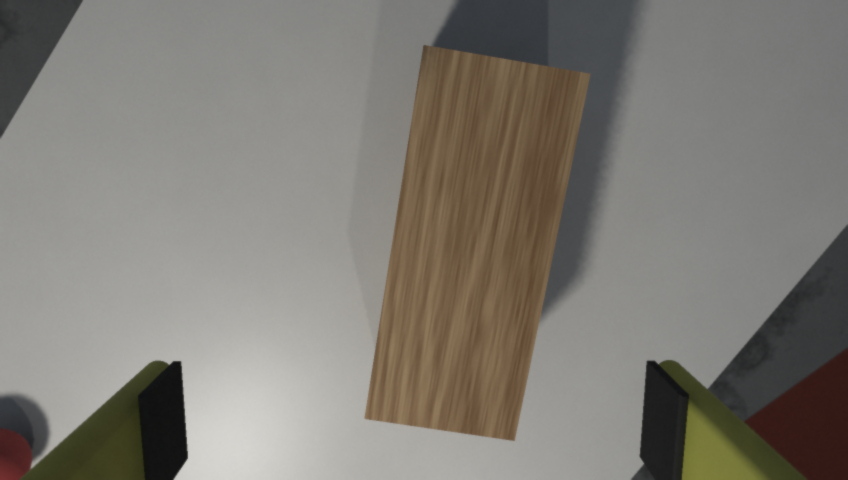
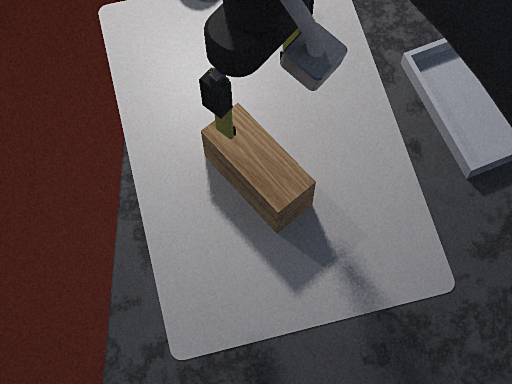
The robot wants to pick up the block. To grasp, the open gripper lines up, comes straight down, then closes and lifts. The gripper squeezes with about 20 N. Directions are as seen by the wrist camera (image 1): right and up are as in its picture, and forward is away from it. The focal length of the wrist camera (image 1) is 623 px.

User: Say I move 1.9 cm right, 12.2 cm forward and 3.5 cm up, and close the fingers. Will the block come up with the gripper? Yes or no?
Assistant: Yes

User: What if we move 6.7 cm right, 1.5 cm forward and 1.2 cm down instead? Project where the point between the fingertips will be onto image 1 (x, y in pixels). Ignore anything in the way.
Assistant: (715, 446)

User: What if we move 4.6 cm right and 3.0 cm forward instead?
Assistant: (599, 376)
